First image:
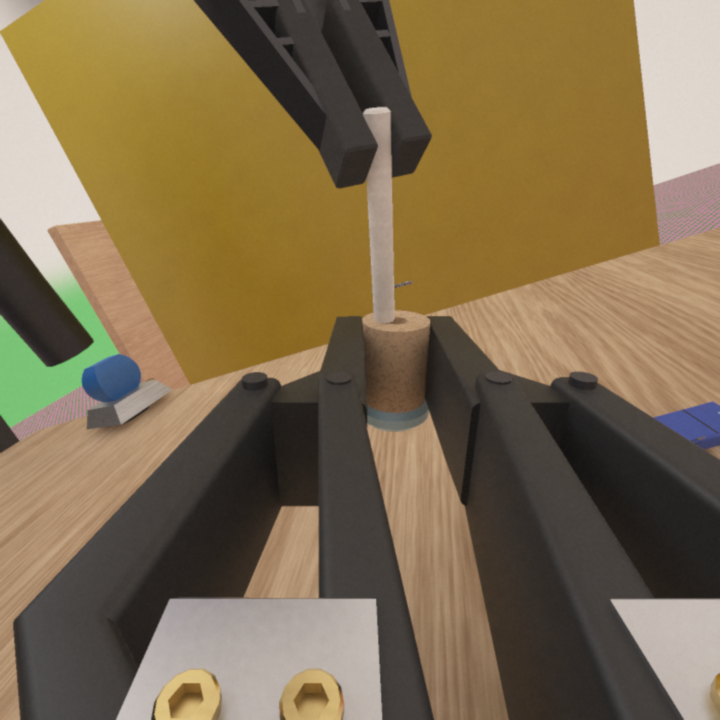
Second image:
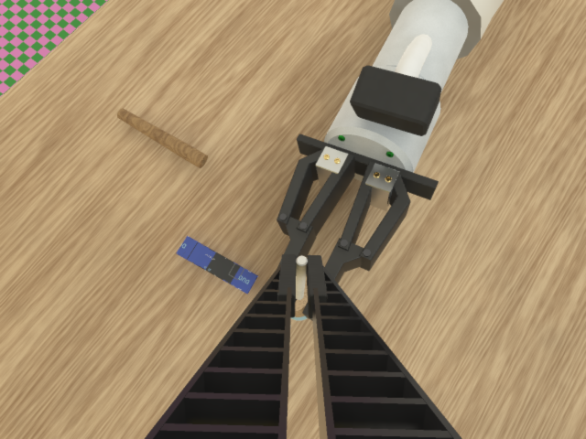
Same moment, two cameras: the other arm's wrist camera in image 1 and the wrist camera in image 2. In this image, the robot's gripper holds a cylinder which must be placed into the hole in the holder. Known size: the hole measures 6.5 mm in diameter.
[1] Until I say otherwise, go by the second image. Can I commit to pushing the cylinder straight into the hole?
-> No. Tilt the cylinder's tail end 9 degrees to the left and 9 degrees toward the bottom of the picture, pivoting on its tip. Move the cylinder 3.6 mm to the left. Then slide it straight in.

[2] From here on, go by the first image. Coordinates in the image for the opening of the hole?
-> [395, 320]

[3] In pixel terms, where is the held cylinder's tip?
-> [384, 320]

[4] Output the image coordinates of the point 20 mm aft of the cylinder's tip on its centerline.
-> [381, 248]

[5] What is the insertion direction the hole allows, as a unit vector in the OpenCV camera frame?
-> [0.01, 0.91, 0.41]

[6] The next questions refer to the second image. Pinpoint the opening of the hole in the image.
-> [293, 295]

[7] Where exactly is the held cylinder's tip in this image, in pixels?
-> [299, 295]

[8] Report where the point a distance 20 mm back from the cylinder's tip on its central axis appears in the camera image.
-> [300, 283]

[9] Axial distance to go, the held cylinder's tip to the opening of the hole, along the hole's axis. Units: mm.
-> 0.6 mm

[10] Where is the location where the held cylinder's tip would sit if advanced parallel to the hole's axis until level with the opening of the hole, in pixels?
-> [299, 296]

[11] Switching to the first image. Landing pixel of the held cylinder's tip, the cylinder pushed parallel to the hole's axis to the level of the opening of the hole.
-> [384, 322]
